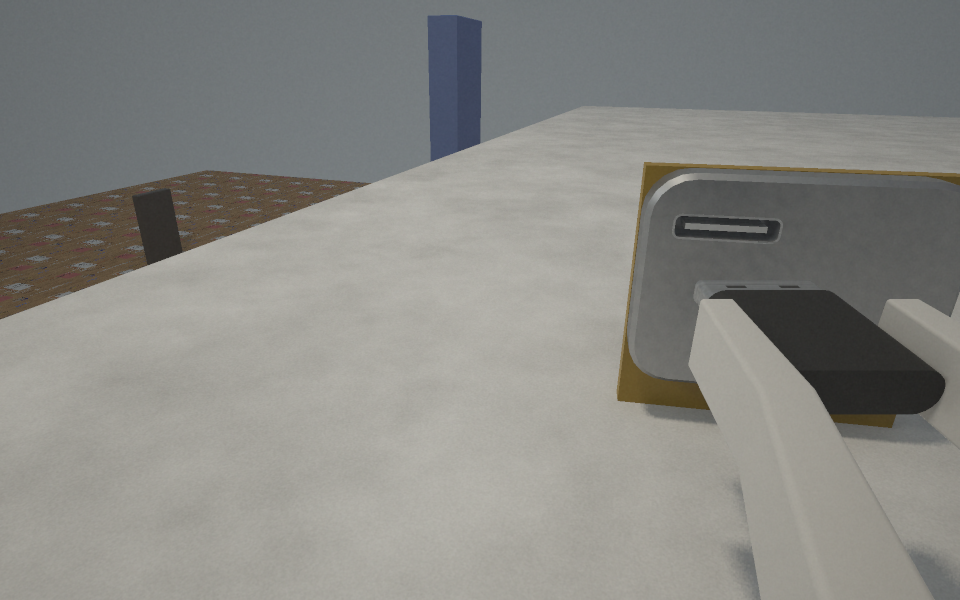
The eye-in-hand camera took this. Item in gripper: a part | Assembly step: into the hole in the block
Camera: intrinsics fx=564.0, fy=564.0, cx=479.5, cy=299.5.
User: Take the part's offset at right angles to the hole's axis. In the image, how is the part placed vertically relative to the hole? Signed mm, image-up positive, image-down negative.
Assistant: -6.7 mm

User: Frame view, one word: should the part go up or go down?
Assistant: up

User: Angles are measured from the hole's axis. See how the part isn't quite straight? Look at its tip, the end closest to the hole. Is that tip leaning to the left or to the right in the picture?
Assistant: Left

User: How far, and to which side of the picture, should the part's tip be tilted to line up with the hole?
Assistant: 10° to the right

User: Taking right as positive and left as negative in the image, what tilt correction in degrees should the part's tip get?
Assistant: 10°

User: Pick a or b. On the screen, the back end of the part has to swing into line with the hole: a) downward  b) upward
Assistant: b

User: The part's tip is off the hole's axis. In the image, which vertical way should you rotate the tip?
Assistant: Down

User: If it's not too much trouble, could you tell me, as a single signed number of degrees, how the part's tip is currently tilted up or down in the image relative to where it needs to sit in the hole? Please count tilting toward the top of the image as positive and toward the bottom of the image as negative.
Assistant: +4°
